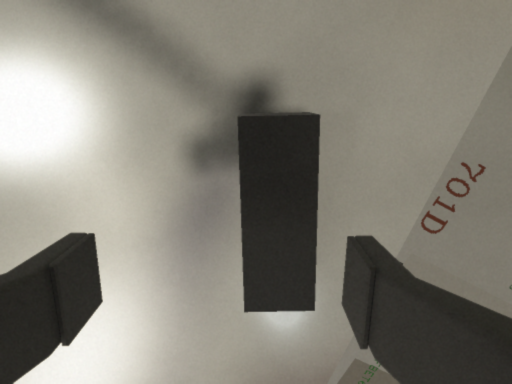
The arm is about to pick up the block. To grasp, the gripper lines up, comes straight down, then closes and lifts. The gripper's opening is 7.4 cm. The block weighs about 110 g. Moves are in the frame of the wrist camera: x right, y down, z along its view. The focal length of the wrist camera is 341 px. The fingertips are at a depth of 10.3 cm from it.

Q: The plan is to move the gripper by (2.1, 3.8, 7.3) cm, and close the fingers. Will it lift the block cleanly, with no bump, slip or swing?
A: No.

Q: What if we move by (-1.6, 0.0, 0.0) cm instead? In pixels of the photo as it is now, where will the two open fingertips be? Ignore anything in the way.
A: (48, 267) and (291, 270)

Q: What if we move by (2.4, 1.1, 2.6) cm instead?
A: (193, 281) and (388, 283)

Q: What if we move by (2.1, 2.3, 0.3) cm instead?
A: (172, 338) and (408, 340)
